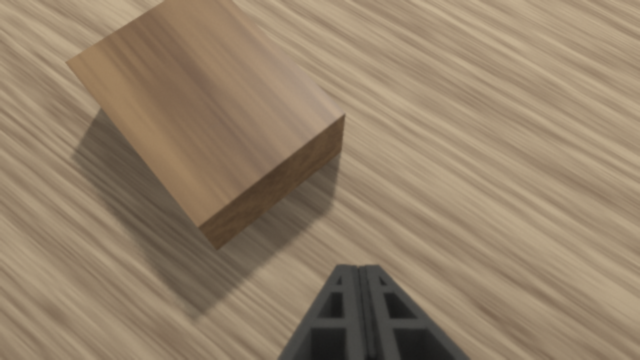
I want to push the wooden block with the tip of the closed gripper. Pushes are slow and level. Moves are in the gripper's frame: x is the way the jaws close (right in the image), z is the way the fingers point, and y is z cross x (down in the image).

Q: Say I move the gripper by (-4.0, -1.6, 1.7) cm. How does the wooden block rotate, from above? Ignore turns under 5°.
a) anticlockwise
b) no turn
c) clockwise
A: c
